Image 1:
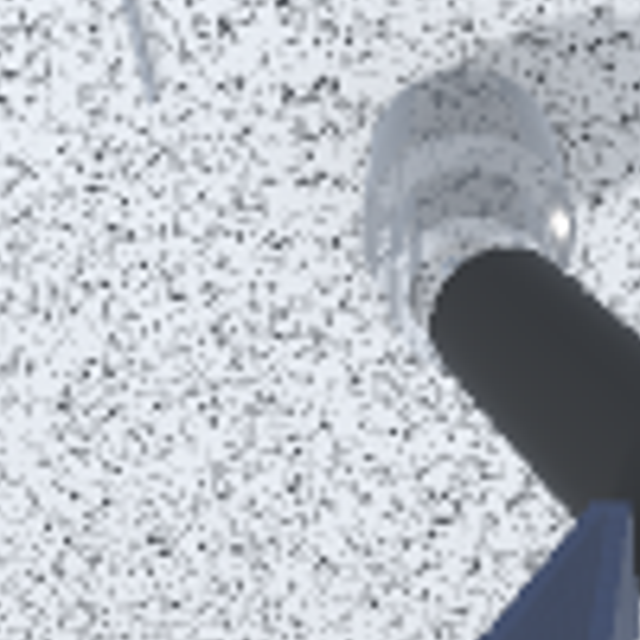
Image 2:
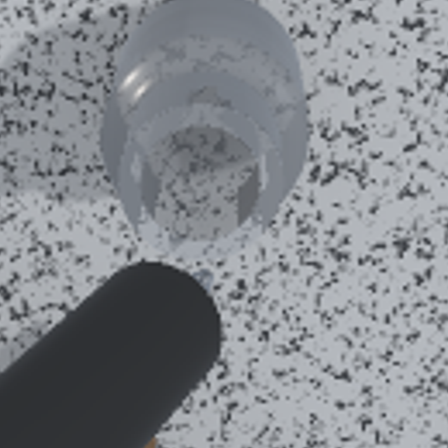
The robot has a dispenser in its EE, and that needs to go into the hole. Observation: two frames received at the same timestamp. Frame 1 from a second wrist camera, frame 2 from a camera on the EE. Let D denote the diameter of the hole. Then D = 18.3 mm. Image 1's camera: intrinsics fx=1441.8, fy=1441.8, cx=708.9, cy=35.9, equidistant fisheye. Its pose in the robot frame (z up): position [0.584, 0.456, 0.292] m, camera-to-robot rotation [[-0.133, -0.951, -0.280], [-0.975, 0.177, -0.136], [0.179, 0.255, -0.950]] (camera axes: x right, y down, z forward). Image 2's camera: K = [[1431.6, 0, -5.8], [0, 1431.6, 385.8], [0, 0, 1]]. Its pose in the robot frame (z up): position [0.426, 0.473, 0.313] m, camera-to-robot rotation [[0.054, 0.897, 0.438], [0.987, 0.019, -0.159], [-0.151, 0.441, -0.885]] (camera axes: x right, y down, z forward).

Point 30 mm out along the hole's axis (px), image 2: [194, 255]
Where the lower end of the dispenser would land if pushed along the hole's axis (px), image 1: [448, 233]
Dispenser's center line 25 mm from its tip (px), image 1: [517, 332]
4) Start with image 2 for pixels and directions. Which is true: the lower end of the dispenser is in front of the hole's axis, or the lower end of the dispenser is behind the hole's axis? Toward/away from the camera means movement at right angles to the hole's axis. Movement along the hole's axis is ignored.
Behind
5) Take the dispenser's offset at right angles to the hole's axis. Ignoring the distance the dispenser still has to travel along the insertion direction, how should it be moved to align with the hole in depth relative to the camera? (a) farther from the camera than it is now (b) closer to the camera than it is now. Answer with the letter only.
b
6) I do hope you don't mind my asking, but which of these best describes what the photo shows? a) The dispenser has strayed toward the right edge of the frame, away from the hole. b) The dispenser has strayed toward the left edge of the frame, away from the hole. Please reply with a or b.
a
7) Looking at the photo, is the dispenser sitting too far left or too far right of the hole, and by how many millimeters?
Too far right, 1.8 mm
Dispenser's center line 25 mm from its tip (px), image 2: [143, 340]
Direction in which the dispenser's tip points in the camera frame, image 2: [0.46, -0.41, 0.79]
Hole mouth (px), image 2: [200, 184]
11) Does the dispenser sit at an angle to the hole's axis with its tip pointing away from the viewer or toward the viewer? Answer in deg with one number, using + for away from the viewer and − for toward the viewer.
-1
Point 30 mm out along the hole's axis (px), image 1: [479, 398]
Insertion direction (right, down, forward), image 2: [0.15, -0.44, 0.88]
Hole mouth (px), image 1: [472, 297]
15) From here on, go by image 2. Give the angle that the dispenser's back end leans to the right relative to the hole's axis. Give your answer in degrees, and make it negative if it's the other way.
-19
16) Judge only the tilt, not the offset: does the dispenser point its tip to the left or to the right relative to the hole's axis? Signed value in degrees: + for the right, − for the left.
19
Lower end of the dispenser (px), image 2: [206, 276]
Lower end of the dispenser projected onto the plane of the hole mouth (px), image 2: [208, 249]
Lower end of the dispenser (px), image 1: [449, 264]
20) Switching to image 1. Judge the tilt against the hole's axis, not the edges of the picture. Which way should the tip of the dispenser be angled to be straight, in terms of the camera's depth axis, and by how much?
Toward the camera, 3°
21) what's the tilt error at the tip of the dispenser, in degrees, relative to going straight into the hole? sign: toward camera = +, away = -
-3°
